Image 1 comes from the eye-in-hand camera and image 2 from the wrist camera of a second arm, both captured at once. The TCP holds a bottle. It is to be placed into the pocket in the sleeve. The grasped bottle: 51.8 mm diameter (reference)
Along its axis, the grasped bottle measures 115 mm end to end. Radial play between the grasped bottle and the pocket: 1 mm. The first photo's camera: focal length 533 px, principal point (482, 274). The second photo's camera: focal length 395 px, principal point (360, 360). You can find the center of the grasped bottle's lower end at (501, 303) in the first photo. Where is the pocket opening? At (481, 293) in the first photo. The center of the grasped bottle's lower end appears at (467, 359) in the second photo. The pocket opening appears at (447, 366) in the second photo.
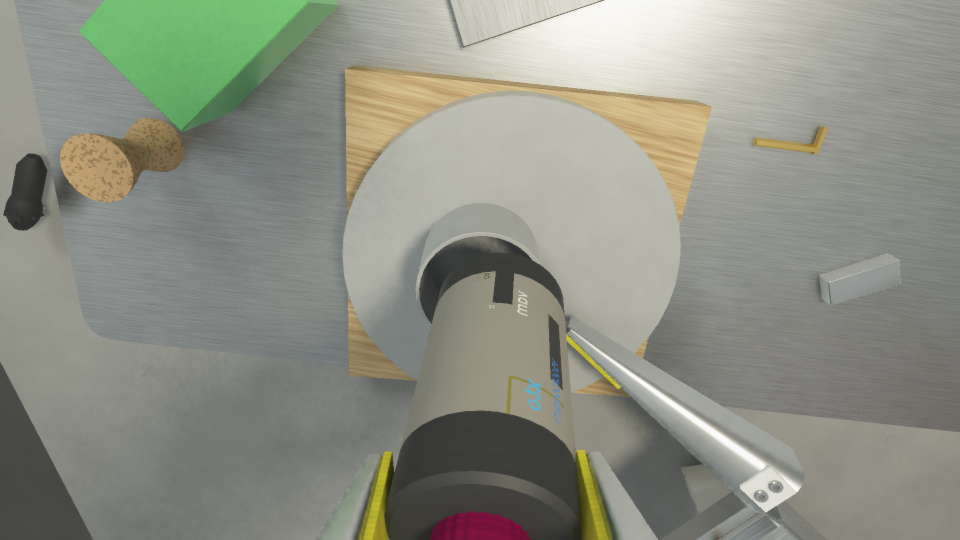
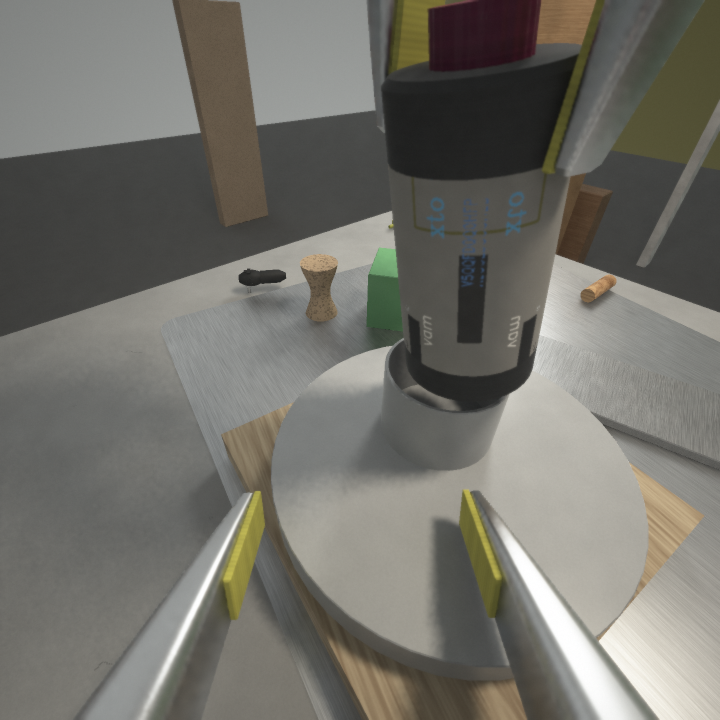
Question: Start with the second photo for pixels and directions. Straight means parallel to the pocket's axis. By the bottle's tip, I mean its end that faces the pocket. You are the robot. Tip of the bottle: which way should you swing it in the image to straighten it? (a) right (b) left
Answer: b
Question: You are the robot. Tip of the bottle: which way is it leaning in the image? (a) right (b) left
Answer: a
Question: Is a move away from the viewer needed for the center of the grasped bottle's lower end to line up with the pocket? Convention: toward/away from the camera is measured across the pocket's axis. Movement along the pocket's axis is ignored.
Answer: Yes
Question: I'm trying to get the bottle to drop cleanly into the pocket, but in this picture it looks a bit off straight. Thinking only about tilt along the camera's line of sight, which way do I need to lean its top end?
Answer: Away from the camera
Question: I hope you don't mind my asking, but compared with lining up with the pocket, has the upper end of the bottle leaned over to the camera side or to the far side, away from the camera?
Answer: Camera side
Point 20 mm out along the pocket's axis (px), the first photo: (481, 317)
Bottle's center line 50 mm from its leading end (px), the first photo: (493, 390)
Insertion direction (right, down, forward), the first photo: [0.00, -0.44, 0.90]
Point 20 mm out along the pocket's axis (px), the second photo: (455, 330)
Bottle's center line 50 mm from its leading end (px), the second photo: (471, 251)
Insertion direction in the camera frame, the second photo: [-0.02, 0.77, 0.64]
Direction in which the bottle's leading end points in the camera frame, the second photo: [0.14, 0.74, 0.65]
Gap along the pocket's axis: 9.4 mm
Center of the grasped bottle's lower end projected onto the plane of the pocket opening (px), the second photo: (463, 375)
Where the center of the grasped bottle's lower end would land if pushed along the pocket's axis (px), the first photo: (500, 292)
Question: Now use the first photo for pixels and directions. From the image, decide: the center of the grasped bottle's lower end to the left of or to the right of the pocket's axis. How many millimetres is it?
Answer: Right, 8.3 mm
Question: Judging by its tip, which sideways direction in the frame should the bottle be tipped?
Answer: Left
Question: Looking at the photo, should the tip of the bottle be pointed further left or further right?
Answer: It should be pointed further left.
